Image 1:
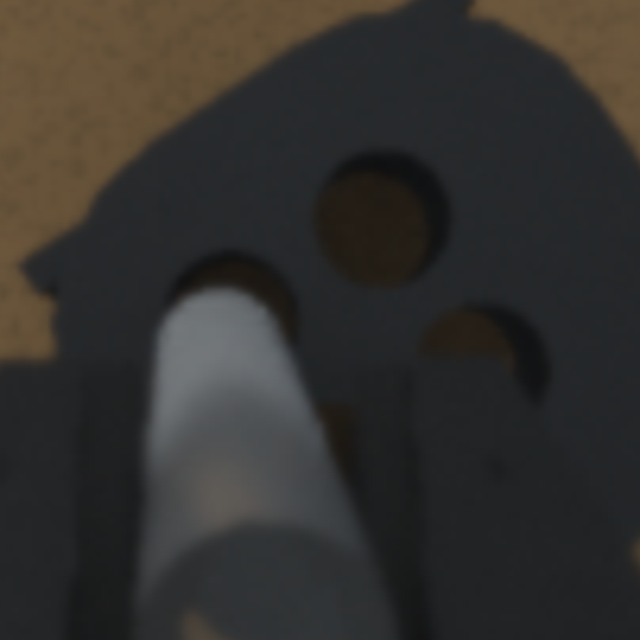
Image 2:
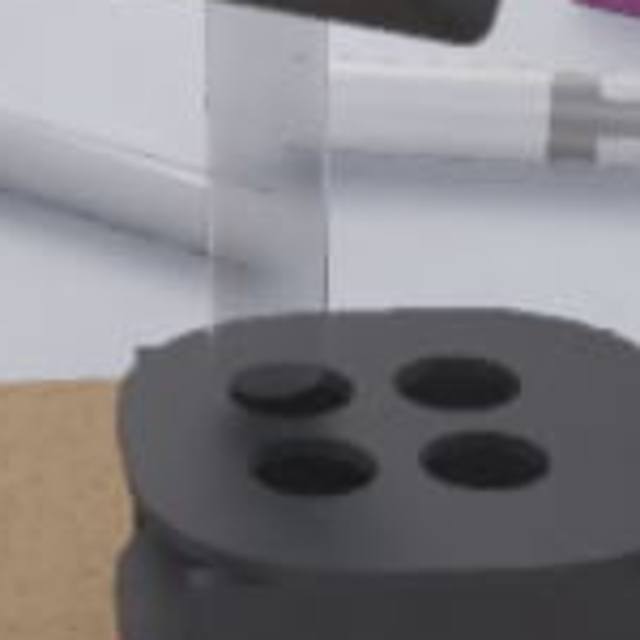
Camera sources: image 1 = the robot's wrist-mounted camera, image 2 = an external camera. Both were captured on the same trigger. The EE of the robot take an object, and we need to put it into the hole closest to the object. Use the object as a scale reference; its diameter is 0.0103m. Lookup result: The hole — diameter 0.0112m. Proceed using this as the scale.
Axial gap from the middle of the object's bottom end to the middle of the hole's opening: 3 mm

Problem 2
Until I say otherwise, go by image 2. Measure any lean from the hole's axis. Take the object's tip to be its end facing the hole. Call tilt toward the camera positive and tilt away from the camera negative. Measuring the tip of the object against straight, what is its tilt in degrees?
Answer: -9°

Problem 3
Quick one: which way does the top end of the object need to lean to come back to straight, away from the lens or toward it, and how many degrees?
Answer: Away from the lens, 9°
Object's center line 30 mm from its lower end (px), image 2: (266, 81)
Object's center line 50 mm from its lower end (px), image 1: (243, 507)
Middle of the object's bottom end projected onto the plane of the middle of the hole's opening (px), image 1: (221, 353)
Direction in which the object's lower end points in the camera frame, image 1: [-0.02, -0.20, 0.98]

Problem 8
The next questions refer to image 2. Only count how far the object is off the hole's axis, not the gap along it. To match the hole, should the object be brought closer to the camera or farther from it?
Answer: Farther

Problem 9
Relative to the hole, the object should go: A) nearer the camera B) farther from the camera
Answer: B
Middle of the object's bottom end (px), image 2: (269, 366)

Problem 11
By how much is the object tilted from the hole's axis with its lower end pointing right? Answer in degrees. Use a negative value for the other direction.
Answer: 2

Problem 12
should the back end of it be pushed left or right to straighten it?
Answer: right
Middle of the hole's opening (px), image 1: (231, 320)
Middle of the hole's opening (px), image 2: (290, 389)
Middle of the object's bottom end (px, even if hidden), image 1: (220, 353)
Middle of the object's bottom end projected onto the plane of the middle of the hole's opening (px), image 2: (268, 399)

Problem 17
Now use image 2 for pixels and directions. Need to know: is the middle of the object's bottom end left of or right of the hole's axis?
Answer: Left
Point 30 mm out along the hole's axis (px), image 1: (226, 311)
